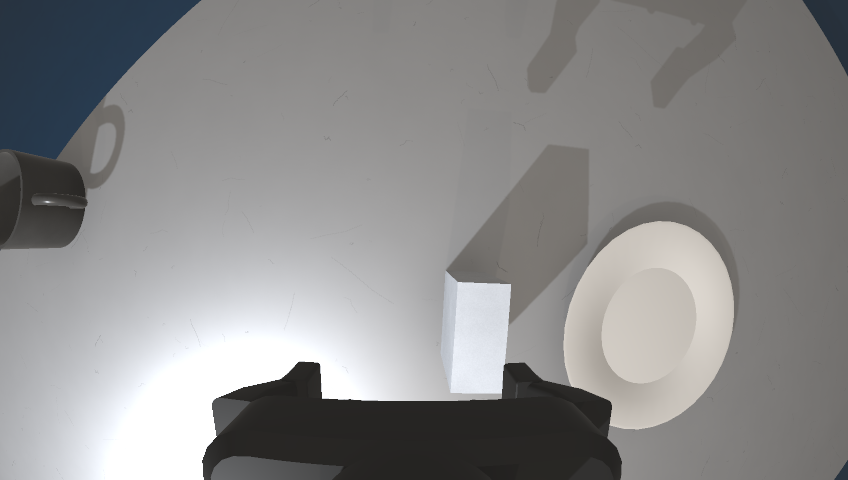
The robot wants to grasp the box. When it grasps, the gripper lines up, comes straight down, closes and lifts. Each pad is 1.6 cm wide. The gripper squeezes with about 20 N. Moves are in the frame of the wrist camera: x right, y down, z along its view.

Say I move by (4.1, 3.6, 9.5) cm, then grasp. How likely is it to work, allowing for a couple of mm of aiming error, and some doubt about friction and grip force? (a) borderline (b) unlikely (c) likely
a

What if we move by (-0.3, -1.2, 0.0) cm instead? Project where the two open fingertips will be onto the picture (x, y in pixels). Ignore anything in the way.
(312, 356) and (496, 358)

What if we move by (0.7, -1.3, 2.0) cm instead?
(345, 343) and (510, 342)

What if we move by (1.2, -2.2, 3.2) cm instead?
(359, 320) and (515, 319)

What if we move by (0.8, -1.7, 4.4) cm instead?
(355, 324) and (502, 324)

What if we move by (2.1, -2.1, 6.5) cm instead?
(384, 309) and (518, 308)

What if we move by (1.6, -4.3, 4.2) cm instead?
(370, 275) and (520, 275)

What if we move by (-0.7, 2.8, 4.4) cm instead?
(331, 404) and (472, 405)

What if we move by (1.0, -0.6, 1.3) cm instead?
(349, 361) and (519, 360)
